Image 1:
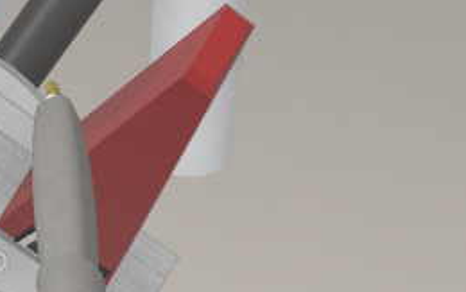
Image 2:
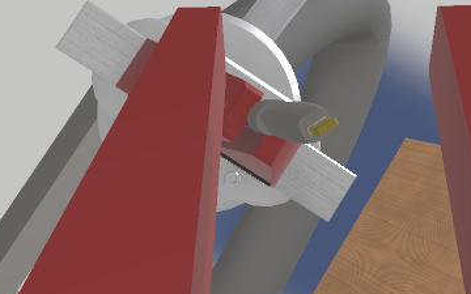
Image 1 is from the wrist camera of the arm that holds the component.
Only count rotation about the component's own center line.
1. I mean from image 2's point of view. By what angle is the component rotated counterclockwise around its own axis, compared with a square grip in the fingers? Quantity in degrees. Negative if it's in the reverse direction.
-27

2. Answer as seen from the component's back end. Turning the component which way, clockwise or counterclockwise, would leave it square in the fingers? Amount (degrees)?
Clockwise, 27 deg
